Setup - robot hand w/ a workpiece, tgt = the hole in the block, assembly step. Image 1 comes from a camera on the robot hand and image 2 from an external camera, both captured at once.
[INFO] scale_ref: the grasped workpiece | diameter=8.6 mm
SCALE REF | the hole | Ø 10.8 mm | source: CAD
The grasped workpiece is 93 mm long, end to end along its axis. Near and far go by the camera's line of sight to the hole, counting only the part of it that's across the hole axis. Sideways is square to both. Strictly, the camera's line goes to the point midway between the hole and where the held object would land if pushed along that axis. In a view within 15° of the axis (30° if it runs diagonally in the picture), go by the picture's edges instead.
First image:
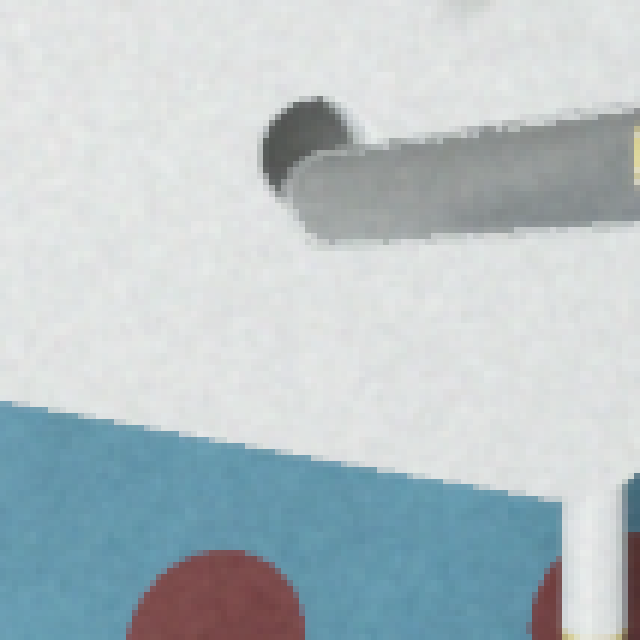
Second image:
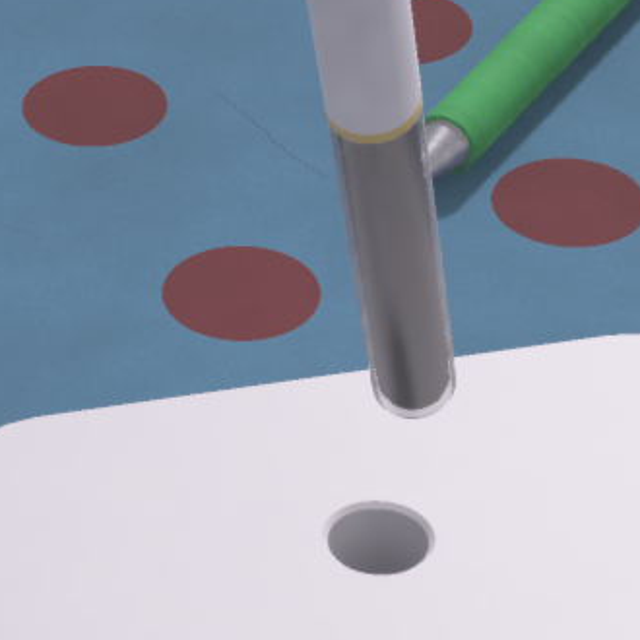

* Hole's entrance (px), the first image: (317, 153)
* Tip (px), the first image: (322, 201)
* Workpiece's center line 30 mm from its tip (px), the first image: (532, 177)
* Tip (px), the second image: (414, 387)
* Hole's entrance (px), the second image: (378, 537)
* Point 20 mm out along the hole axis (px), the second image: (388, 391)
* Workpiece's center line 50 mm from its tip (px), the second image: (370, 80)
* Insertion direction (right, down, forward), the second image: [0.06, 0.74, 0.67]
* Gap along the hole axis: 18 mm
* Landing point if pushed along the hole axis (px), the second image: (404, 516)
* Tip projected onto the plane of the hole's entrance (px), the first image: (275, 172)

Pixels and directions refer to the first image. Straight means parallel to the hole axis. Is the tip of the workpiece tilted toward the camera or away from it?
toward

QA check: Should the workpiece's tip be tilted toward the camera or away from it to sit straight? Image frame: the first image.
The tip should be tilted 8° away from the camera.

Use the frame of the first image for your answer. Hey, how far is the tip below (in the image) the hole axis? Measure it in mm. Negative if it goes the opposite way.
4

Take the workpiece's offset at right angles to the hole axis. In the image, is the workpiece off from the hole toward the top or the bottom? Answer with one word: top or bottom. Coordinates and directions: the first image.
bottom

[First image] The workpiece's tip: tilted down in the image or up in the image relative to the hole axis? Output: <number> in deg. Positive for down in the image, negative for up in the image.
18

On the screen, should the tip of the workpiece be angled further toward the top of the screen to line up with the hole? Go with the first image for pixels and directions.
Yes

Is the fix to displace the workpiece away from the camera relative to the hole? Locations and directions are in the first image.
Yes

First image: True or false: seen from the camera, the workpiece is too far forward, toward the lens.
True

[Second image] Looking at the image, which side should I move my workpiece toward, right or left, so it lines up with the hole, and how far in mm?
Left, 3 mm

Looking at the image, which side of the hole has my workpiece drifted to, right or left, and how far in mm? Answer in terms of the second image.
Right, 3 mm

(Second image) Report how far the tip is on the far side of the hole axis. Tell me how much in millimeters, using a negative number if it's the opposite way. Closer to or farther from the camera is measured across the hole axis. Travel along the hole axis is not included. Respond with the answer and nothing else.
4

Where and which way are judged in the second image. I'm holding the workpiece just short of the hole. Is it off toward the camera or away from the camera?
It's off away from the camera.
